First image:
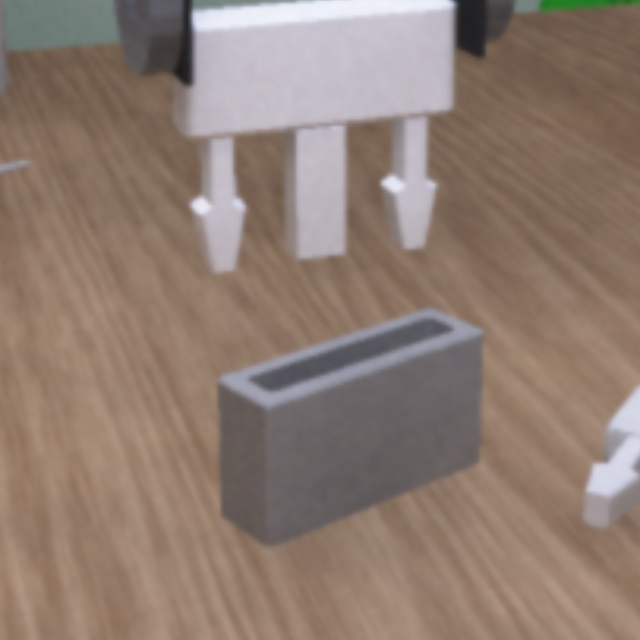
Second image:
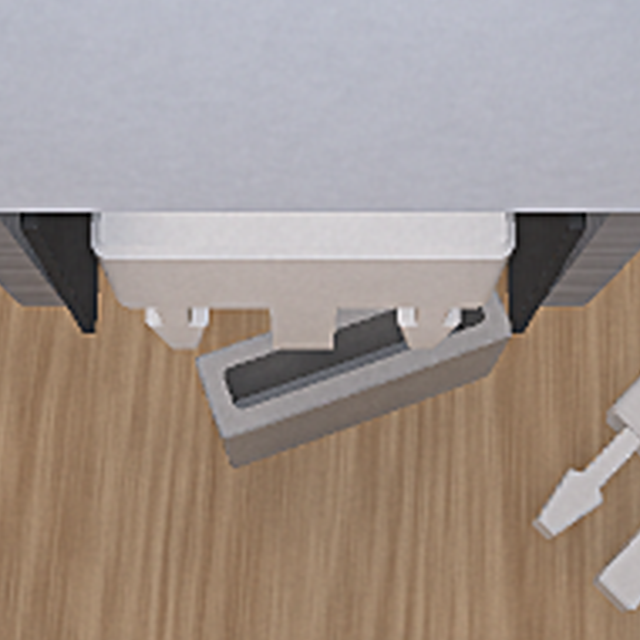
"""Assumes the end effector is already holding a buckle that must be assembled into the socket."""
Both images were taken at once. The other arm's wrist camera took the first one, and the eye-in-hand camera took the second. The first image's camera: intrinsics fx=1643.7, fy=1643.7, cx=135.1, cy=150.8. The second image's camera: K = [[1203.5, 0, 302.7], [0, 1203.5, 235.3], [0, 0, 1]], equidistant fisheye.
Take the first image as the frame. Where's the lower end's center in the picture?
[315, 253]
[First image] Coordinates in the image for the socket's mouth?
[354, 353]
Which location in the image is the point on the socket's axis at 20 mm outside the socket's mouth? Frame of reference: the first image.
[354, 231]
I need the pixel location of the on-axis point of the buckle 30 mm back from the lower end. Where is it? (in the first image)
[314, 57]
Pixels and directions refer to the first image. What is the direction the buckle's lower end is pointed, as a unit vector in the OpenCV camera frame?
[0.04, 0.95, 0.30]
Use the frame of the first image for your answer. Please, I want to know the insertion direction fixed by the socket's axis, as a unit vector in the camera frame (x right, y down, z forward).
[0.04, 0.95, 0.30]
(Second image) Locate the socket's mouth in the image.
[355, 345]
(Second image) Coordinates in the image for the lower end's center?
[303, 328]
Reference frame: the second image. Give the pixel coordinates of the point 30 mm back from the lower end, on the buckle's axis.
[303, 242]
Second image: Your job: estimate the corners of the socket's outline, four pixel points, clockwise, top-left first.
[220, 370], [470, 281], [487, 320], [236, 411]
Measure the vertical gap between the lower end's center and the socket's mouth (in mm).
19 mm
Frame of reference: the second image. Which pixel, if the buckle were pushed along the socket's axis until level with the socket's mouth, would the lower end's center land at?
[303, 366]
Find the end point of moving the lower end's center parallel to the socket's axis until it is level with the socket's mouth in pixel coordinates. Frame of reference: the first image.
[315, 367]
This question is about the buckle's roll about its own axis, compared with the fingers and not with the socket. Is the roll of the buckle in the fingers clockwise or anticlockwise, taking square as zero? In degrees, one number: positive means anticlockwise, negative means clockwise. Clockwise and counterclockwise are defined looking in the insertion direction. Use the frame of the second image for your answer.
0.0
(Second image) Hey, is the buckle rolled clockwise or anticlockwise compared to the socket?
Clockwise
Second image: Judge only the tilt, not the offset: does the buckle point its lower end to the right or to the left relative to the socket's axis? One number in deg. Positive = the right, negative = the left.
0.0
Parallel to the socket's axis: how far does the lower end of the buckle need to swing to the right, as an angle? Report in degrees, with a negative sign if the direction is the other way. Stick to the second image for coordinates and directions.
0.0
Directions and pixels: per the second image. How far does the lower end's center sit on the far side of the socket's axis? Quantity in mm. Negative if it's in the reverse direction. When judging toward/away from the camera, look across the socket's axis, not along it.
-4
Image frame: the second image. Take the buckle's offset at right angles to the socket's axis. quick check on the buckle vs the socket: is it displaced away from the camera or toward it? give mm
toward the camera, 4 mm
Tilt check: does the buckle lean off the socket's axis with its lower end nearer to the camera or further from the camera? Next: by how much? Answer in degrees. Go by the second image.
0.0°
